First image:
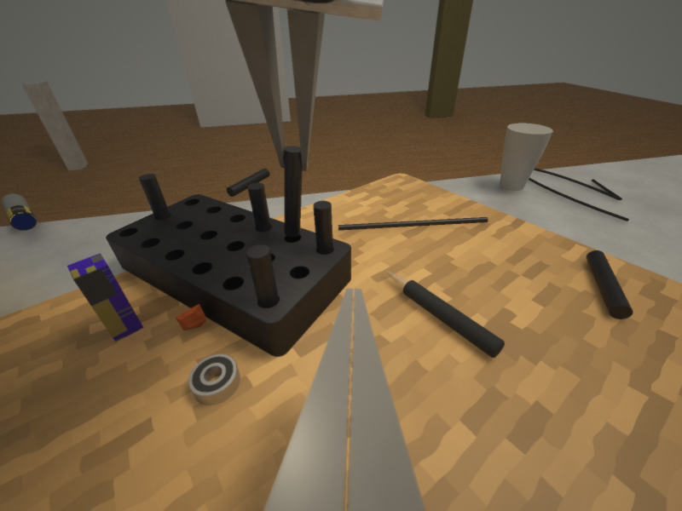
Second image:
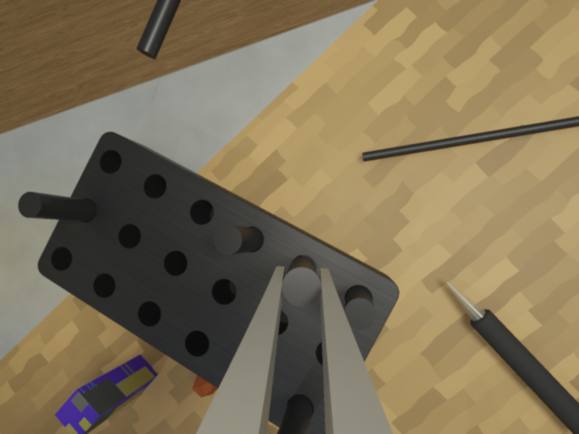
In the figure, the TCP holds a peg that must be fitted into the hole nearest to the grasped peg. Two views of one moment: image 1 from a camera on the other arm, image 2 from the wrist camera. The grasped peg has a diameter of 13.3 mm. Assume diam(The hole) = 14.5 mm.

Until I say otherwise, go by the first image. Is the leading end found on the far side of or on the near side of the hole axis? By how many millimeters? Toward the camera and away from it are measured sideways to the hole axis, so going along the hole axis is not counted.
0.1 mm to the far side
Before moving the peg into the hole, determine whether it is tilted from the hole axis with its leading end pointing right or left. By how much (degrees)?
7.0 degrees left
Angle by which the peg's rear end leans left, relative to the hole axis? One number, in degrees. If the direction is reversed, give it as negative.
-7.0
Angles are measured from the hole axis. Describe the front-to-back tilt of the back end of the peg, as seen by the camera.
Leaning toward the camera
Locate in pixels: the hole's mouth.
(292, 237)
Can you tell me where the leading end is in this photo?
(292, 232)
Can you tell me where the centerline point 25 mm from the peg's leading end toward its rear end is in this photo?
(292, 206)
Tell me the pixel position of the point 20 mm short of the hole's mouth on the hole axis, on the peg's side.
(290, 217)
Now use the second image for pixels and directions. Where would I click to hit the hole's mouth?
(303, 268)
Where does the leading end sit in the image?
(302, 268)
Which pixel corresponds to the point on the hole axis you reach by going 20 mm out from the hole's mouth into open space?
(298, 271)
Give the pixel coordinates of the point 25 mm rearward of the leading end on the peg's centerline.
(302, 273)
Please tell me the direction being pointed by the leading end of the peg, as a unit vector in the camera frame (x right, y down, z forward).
[0.04, 0.05, 1.00]
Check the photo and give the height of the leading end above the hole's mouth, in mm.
5.4
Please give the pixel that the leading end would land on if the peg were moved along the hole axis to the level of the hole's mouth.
(303, 268)
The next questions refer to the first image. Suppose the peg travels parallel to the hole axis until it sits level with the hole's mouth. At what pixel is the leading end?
(292, 237)
